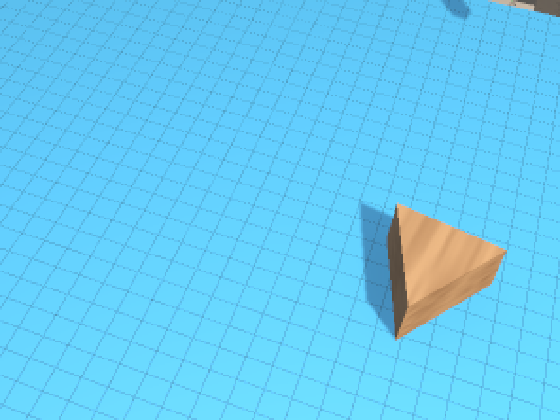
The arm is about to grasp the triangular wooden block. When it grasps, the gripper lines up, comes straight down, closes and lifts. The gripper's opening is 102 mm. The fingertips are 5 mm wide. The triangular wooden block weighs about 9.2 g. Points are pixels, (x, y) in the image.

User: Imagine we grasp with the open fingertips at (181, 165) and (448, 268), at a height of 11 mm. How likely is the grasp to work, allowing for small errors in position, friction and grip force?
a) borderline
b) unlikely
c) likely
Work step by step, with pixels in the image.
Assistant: Way in: a finger hits the triangular wooden block at (473, 253).
Answer: b
